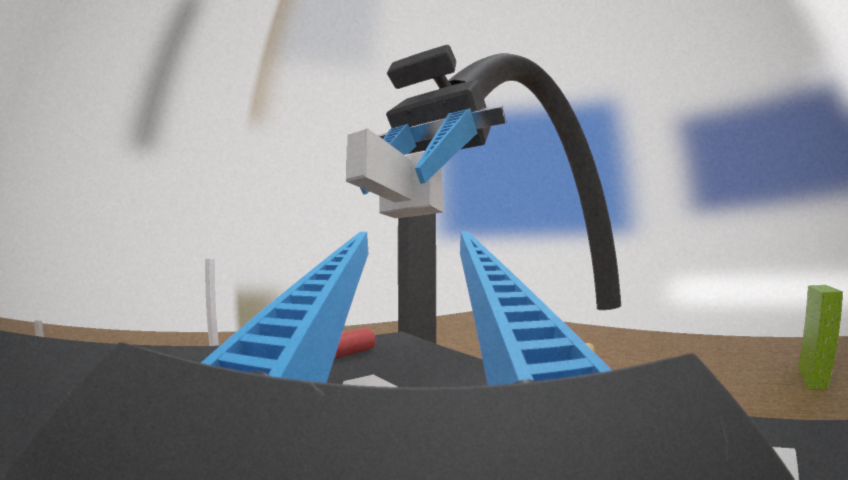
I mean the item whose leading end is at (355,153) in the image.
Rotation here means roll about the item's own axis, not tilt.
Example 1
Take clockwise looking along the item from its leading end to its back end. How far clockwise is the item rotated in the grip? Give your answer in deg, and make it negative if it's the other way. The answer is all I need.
0

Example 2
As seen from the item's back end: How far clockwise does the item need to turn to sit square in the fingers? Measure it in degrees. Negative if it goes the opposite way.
0

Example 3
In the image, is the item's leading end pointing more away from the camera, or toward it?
Toward
